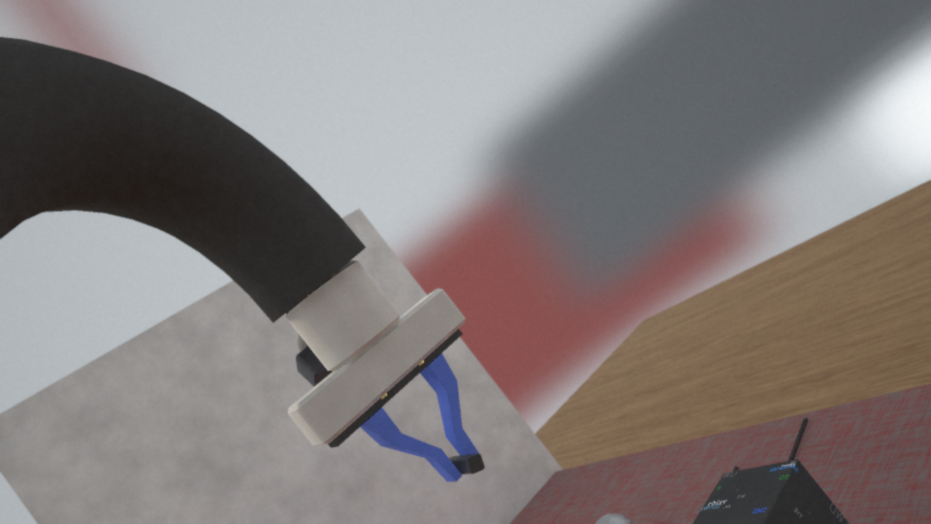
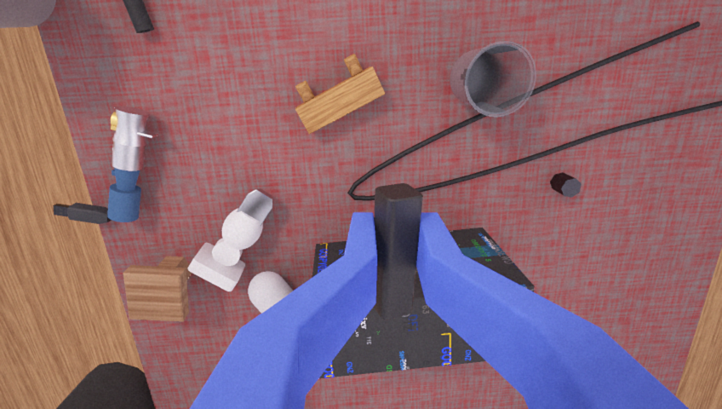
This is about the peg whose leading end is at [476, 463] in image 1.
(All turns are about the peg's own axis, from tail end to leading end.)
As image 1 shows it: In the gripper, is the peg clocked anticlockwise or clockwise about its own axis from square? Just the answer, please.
Clockwise
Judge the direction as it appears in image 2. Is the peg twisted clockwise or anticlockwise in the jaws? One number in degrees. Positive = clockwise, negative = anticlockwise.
-22
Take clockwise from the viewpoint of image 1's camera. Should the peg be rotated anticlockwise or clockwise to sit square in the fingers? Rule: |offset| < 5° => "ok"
Anticlockwise
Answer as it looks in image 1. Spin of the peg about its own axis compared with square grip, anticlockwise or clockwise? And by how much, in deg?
Clockwise, 22°
